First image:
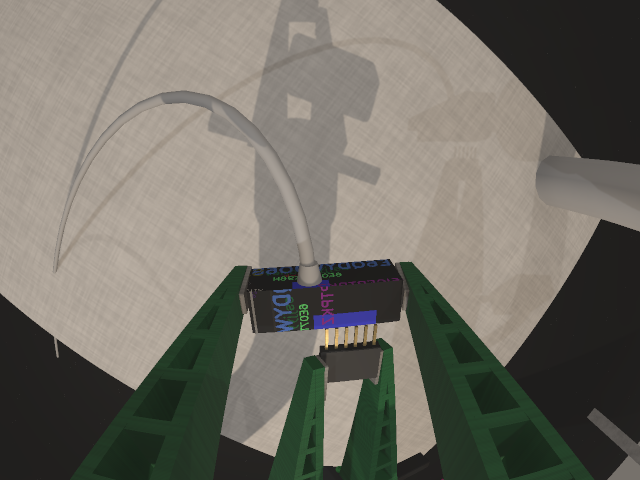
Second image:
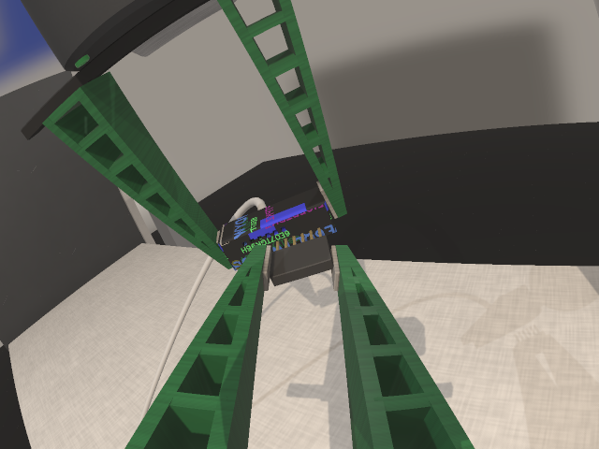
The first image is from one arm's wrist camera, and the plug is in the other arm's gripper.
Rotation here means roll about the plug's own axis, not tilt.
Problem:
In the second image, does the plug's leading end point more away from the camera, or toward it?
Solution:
away
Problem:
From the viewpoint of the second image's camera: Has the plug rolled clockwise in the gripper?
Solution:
no
